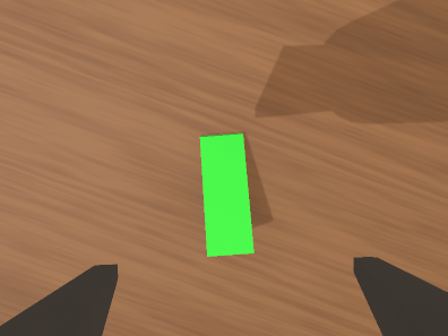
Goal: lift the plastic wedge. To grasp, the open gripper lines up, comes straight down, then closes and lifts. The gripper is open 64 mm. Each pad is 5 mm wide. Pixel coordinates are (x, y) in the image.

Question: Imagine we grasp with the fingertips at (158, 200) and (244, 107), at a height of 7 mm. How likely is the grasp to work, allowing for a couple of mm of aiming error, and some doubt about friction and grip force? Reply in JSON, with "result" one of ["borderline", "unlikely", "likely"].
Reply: {"result": "unlikely"}
